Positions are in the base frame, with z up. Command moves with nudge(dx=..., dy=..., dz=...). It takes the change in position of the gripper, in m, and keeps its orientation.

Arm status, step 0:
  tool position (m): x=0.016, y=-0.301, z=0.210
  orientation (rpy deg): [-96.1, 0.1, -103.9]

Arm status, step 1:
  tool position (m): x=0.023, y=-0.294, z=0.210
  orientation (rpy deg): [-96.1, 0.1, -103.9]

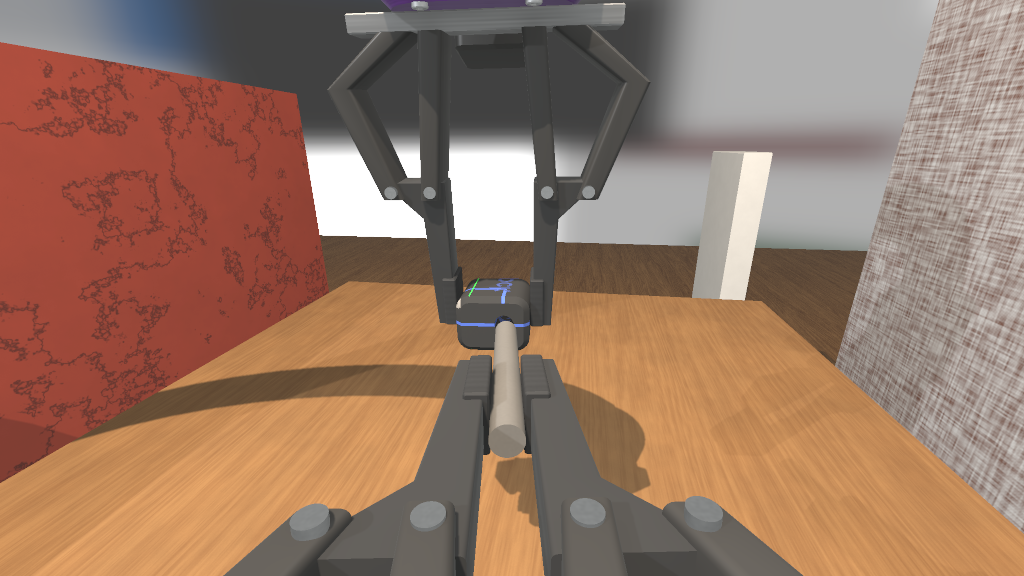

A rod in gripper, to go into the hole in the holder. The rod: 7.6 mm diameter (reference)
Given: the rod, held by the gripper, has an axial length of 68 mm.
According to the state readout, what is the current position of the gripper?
x=0.023, y=-0.294, z=0.210
